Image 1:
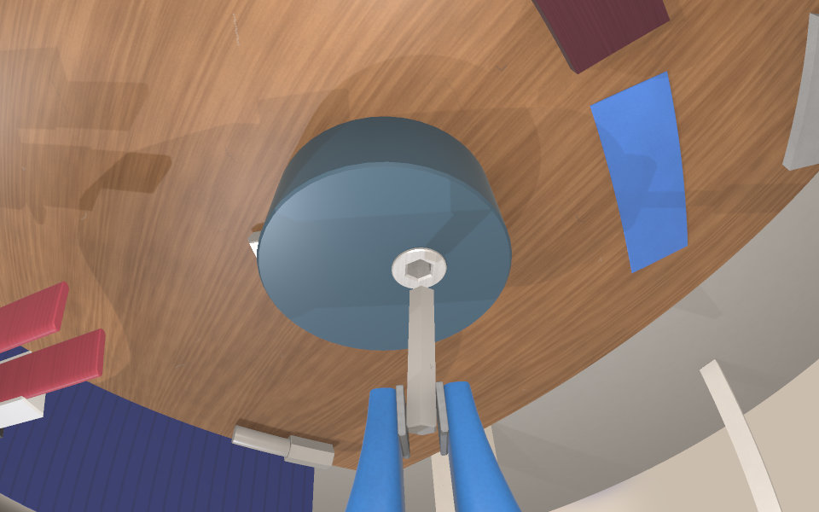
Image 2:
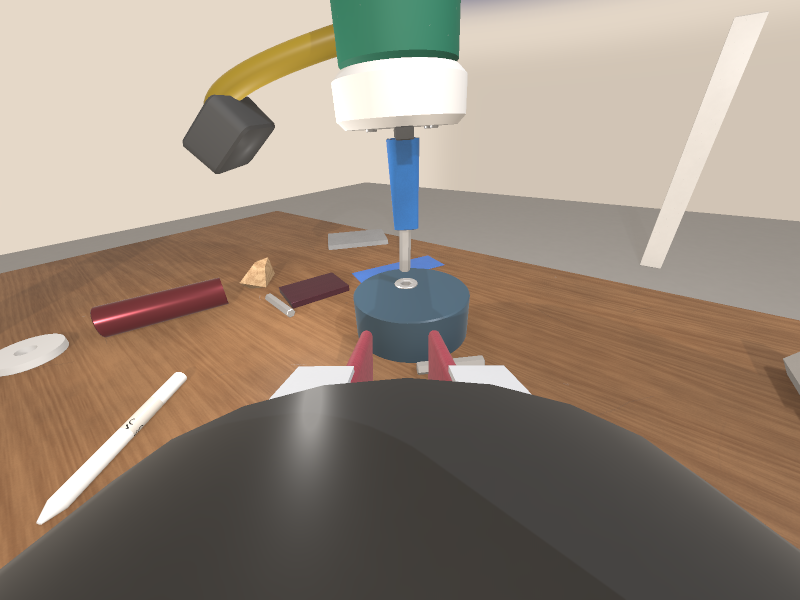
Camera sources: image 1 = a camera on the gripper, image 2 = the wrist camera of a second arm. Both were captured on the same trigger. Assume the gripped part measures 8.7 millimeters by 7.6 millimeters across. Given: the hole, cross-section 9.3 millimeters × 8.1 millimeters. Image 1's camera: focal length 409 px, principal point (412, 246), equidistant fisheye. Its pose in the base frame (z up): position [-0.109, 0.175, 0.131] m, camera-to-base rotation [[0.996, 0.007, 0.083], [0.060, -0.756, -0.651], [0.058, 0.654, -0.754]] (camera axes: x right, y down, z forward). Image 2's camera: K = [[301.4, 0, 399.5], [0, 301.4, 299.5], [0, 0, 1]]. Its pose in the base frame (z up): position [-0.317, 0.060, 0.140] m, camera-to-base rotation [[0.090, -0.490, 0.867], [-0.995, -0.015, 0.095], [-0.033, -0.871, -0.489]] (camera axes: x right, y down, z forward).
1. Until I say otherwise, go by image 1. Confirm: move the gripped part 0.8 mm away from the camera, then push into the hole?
Not yet. Tilt the gripped part's rear end 4° right, pivoting on its tip. Roll it 7° clockwise, as seen from its rear end. Then make that move, and guide it straight in.
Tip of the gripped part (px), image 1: (421, 293)
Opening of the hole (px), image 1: (419, 270)
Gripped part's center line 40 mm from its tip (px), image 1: (421, 408)
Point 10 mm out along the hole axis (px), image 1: (421, 292)
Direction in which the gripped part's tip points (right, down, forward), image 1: [0.02, -0.69, 0.73]
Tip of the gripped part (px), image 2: (404, 270)
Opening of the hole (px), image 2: (406, 282)
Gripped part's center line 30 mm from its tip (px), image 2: (405, 234)
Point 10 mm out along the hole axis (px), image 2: (405, 271)
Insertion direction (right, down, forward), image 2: [0.03, 0.87, 0.49]
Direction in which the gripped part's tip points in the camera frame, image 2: [-0.01, 0.83, 0.55]
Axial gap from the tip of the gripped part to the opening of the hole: 11.2 mm
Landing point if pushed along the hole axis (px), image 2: (405, 282)
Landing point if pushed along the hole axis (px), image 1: (419, 269)
